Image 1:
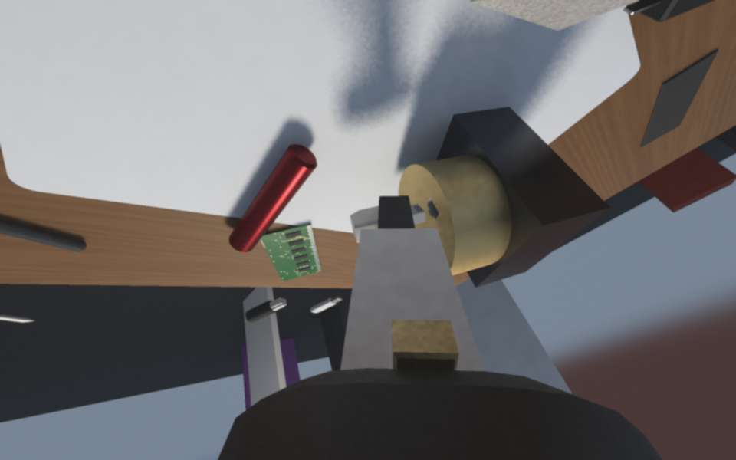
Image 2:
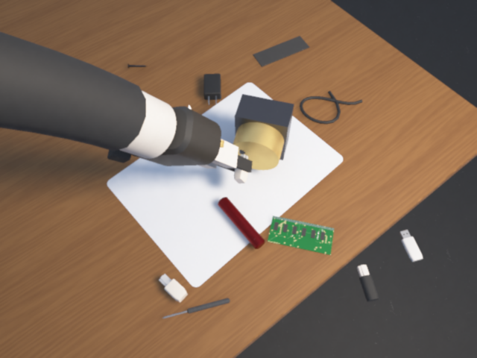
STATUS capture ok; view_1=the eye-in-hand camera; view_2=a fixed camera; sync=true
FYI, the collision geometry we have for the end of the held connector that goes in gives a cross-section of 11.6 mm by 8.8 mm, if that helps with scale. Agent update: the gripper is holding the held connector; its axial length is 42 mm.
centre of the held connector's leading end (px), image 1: (421, 212)
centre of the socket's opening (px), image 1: (432, 208)
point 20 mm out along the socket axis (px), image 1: (401, 215)
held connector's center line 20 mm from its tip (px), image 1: (390, 220)
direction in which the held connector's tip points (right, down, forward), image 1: [0.97, -0.23, 0.13]
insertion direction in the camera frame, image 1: [0.95, -0.21, 0.23]
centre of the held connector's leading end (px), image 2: (244, 156)
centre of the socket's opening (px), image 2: (241, 152)
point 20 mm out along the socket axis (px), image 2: (238, 163)
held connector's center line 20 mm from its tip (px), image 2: (242, 167)
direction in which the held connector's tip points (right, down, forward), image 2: [0.17, -0.89, 0.43]
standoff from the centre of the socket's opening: 4.5 mm
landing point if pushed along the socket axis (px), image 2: (245, 153)
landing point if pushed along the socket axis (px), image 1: (428, 210)

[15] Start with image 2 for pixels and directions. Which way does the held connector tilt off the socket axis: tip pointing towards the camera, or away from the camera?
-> towards

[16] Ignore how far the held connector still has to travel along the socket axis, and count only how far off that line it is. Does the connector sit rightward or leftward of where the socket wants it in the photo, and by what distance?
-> Rightward, 5.9 mm

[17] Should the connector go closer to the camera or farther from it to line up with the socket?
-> Closer

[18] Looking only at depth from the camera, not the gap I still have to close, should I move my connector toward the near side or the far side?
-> Toward the near side.

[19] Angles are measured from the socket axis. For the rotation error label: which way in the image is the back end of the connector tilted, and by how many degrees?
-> Right, 6°

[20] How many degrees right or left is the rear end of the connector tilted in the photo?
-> 6° right.

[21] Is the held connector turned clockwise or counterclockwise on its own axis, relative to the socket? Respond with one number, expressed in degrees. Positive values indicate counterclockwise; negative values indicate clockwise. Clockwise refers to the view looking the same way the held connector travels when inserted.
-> +28

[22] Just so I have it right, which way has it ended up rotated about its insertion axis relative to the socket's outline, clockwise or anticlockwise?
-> Anticlockwise
